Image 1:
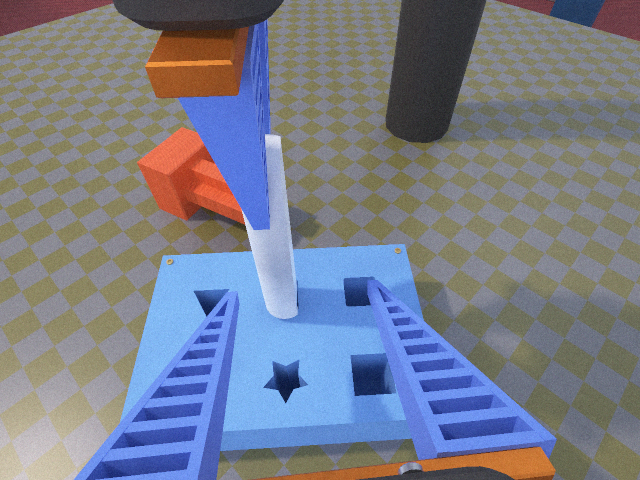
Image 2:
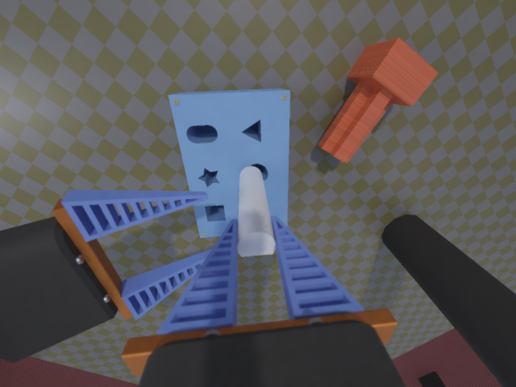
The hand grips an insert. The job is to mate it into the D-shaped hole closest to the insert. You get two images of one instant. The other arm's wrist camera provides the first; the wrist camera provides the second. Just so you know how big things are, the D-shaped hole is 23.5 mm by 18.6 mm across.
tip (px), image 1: (285, 300)
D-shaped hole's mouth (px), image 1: (286, 295)
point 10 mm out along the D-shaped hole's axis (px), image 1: (284, 285)
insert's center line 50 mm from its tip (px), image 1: (276, 245)
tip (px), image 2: (251, 176)
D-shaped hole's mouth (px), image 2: (256, 174)
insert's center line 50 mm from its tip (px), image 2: (253, 201)
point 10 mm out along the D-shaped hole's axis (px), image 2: (257, 178)
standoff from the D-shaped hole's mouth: 4.3 mm
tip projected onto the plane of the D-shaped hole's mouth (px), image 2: (250, 175)
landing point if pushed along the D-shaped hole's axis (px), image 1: (286, 304)
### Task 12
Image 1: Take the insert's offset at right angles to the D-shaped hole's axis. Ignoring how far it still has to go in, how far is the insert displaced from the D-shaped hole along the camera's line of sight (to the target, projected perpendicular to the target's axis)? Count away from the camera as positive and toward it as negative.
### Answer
-5.9 mm
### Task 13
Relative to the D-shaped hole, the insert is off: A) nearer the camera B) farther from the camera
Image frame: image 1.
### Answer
A
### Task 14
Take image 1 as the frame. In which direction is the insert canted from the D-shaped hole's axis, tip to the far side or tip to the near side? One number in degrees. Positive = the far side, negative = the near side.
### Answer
0
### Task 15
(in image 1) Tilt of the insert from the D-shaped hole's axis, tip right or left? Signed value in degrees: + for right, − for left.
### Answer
0
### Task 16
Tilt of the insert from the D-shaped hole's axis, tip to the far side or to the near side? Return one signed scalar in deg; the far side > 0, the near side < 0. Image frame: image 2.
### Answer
0
